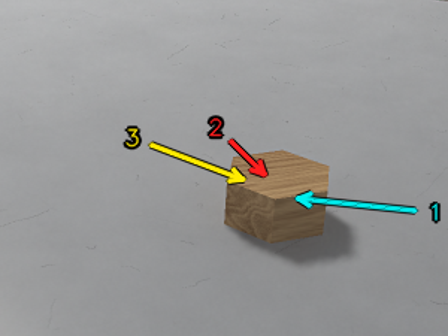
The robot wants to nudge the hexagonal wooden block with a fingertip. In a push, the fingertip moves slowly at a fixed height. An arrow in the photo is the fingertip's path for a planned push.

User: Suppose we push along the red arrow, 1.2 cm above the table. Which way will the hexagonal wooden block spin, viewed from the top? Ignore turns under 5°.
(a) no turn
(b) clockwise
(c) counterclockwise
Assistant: a
